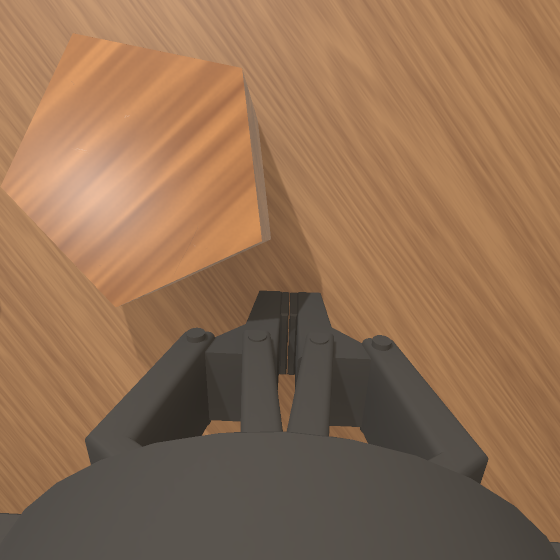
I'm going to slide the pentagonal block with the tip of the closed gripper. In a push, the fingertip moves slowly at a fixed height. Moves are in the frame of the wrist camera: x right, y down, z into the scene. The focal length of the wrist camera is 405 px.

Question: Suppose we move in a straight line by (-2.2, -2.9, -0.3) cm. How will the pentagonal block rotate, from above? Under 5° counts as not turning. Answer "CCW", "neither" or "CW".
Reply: neither

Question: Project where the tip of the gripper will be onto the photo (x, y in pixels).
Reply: (219, 230)

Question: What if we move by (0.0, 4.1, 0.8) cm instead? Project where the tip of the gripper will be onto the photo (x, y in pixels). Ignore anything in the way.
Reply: (288, 438)
